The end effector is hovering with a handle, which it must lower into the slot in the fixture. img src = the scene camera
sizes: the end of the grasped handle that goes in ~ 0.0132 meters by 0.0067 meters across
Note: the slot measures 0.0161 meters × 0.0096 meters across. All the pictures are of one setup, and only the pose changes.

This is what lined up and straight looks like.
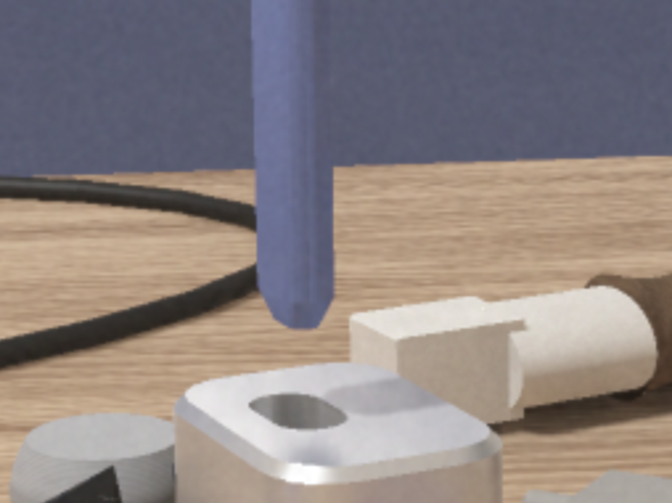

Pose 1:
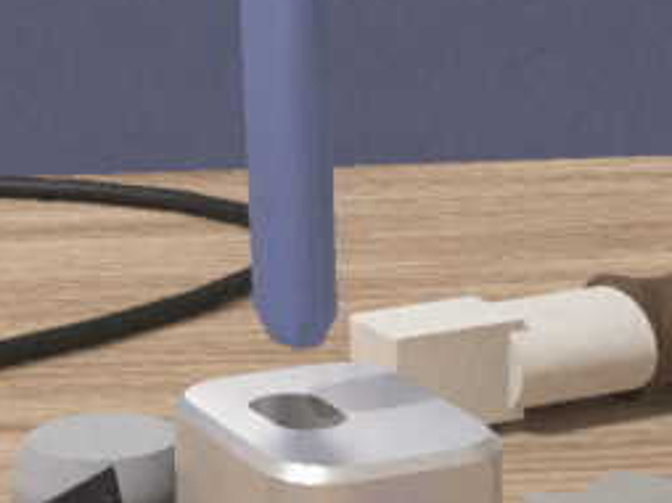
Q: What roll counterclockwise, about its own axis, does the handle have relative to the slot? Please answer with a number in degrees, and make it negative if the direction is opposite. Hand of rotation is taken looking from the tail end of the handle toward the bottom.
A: +10
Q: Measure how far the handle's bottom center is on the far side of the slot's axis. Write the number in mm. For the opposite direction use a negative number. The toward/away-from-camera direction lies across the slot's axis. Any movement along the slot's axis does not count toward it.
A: +1.9
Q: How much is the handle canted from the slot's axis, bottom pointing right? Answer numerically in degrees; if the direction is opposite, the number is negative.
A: +1
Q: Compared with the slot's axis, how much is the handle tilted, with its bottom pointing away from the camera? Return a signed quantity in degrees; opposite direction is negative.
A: -2
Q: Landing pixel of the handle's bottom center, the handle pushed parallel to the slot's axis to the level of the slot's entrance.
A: [297, 406]
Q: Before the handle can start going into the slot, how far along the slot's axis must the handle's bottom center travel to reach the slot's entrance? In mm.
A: 8.3 mm

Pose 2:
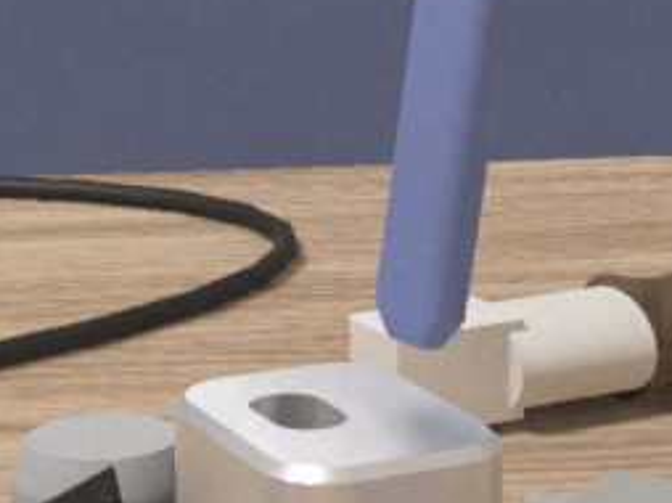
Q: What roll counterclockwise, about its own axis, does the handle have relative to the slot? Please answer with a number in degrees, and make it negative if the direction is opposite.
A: +20
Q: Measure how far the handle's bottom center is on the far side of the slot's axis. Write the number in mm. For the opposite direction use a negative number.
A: +7.9
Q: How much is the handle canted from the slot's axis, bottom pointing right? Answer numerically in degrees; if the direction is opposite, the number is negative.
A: -8
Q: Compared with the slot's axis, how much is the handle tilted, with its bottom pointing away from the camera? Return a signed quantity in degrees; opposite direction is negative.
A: -1
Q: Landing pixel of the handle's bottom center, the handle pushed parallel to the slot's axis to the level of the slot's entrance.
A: [415, 391]
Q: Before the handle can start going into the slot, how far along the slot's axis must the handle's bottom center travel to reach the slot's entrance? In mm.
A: 6.6 mm

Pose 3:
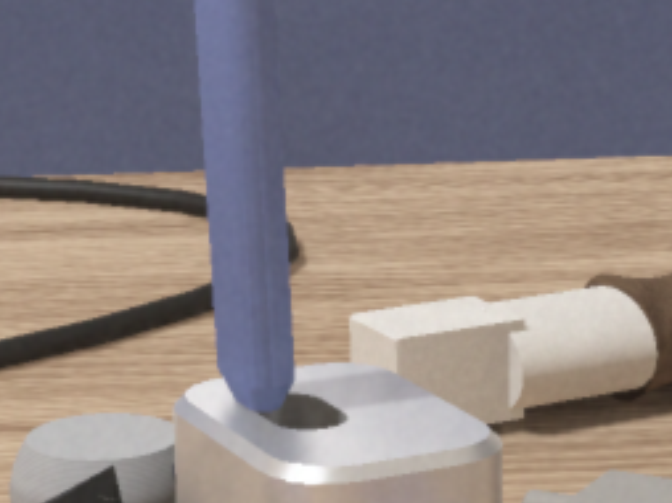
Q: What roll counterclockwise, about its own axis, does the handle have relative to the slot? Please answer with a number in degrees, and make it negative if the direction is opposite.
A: +3
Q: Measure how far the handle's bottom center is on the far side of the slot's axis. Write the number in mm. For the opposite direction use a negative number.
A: +3.1
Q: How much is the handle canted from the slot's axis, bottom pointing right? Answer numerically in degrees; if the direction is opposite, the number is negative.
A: +2
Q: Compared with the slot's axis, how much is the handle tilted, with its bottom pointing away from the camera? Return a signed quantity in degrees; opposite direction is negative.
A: +3
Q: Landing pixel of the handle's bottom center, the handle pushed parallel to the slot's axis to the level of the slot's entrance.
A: [257, 404]
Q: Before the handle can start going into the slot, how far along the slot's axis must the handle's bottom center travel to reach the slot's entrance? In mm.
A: 0.3 mm

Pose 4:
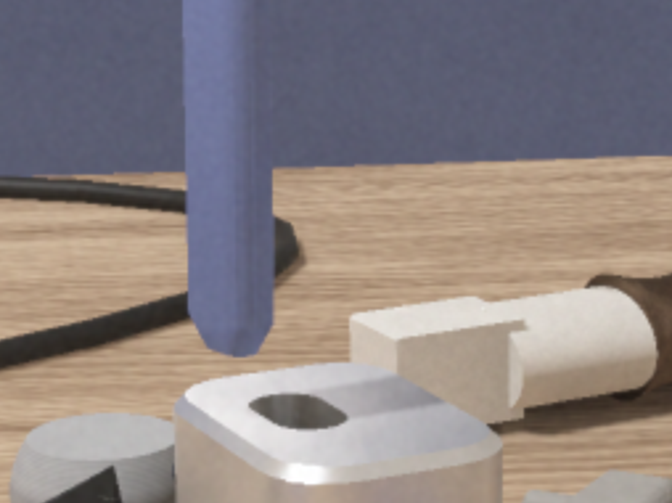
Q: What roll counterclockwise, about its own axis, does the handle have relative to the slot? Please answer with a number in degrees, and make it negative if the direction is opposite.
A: +11
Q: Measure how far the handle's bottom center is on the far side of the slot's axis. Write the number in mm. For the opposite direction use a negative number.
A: -3.4
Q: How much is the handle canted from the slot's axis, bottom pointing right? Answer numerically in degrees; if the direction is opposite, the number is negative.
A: -1
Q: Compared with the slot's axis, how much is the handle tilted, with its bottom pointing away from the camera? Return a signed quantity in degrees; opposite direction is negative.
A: -1
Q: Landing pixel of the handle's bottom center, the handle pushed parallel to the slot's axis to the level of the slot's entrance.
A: [233, 420]
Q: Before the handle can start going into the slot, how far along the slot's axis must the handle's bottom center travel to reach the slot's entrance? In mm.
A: 9.1 mm

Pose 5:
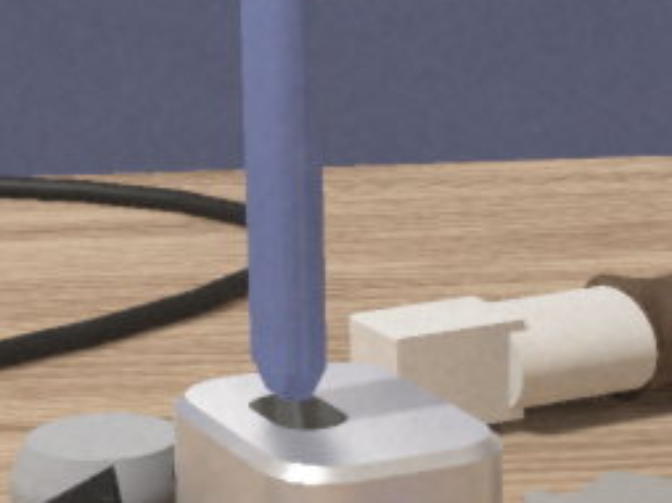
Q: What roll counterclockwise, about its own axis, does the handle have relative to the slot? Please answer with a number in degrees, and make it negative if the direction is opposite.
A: 0
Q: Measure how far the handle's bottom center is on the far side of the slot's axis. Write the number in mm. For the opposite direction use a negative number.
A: -0.6
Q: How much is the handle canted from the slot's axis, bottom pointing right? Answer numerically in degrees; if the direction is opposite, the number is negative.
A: 0
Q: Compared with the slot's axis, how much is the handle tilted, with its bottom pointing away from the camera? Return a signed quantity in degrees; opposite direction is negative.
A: 0
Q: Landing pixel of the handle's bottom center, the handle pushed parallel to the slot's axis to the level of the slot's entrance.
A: [289, 412]
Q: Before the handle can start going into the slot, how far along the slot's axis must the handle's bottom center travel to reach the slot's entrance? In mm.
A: 2.7 mm
